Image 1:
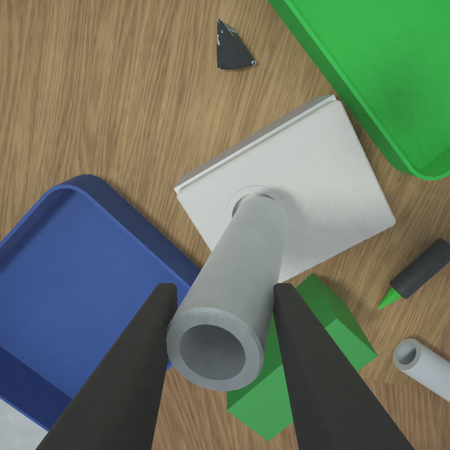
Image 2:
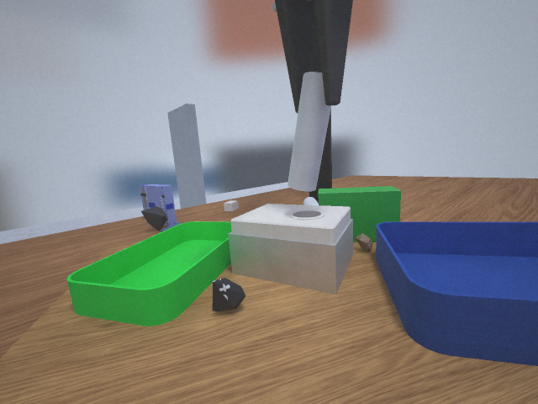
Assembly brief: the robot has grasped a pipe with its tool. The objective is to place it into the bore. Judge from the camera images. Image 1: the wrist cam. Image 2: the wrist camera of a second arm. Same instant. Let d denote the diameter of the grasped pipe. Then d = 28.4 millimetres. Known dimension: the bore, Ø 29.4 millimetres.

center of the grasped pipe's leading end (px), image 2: [301, 186]
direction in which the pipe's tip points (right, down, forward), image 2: [-0.11, 0.94, 0.33]
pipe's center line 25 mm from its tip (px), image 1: [253, 241]
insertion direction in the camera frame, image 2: [0.07, 0.98, 0.19]
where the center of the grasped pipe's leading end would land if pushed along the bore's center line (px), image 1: [256, 208]
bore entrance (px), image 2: [306, 213]
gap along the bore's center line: 29 mm
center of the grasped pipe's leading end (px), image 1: [261, 222]
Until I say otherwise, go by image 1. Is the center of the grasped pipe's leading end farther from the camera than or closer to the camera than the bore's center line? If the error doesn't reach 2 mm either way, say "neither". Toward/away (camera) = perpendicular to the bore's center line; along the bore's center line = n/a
closer
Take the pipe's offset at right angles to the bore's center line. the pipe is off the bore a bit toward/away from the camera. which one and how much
toward, 5 mm
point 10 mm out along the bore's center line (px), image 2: [306, 204]
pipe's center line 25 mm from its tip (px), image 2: [305, 162]
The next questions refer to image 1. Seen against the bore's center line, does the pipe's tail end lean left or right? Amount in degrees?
14 deg left
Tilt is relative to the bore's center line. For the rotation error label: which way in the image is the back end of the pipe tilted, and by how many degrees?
Left, 14°
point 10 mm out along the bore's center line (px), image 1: [257, 221]
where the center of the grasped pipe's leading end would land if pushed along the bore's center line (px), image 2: [302, 214]
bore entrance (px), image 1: [256, 216]
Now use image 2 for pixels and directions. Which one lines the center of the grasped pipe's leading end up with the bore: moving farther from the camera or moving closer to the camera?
farther
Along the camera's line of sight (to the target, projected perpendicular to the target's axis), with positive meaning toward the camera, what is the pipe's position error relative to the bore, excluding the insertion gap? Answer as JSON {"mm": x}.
{"mm": 3}
